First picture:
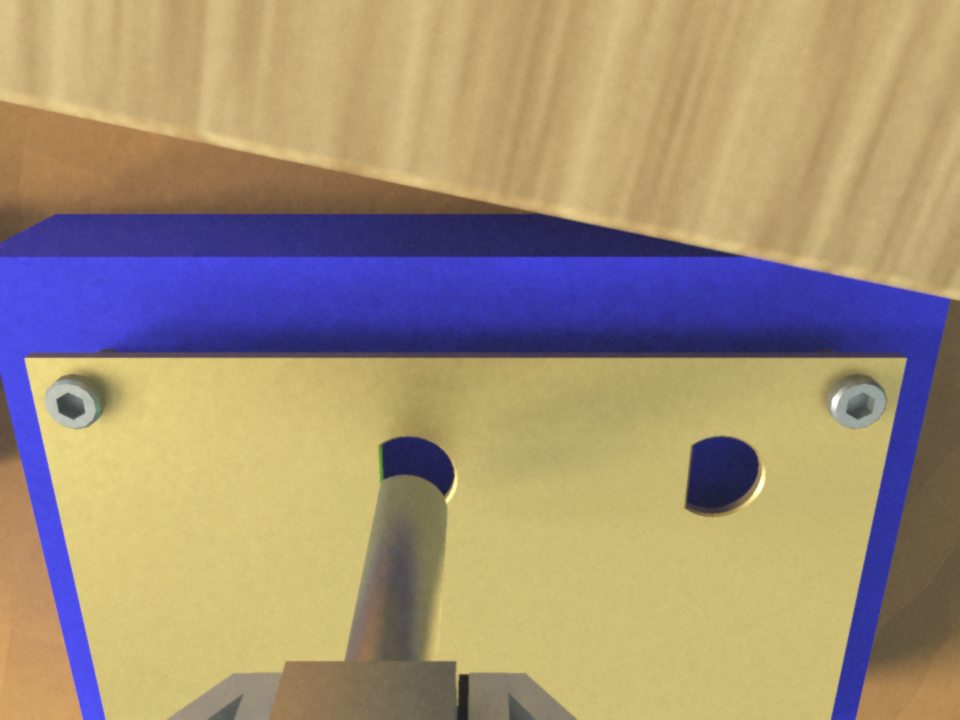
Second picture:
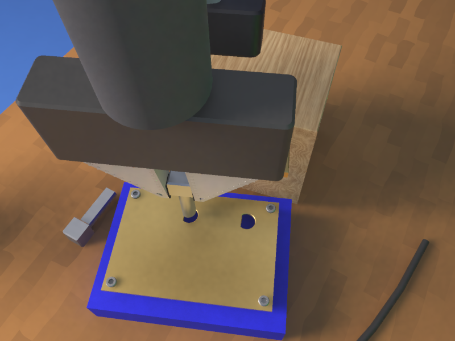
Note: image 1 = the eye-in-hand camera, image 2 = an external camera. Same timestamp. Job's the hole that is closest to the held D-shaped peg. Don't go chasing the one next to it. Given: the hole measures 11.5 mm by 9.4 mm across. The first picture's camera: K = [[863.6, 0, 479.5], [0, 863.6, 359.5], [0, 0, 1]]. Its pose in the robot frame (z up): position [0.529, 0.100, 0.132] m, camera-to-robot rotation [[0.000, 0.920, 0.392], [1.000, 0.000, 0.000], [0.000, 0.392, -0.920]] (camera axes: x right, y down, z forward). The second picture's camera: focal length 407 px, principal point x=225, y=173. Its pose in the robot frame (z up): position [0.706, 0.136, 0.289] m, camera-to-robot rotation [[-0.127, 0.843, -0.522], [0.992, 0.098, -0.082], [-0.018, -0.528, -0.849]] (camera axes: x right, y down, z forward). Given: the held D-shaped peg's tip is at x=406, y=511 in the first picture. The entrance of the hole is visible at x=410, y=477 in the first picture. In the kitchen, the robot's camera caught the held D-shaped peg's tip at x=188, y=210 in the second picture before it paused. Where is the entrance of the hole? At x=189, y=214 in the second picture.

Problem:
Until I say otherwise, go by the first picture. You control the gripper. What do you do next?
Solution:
It's lined up and straight, so push it straight in.
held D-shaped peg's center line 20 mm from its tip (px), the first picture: x=390, y=621
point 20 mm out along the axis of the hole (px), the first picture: x=396, y=573
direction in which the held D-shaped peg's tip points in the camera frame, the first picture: [0.00, -0.39, 0.92]
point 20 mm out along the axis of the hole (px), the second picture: x=186, y=201
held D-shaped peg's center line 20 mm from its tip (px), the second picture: x=185, y=196
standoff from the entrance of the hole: 7.2 mm
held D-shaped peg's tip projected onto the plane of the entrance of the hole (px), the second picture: x=189, y=215
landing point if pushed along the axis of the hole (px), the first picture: x=410, y=480
